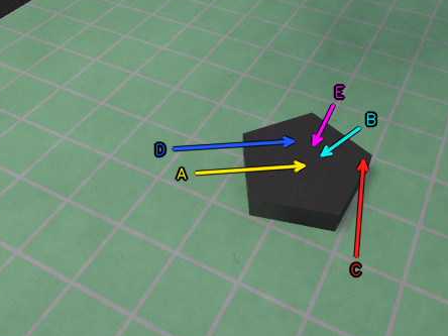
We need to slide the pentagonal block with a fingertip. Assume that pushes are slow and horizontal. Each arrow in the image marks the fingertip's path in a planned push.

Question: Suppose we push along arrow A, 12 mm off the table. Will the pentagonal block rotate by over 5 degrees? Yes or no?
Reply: No
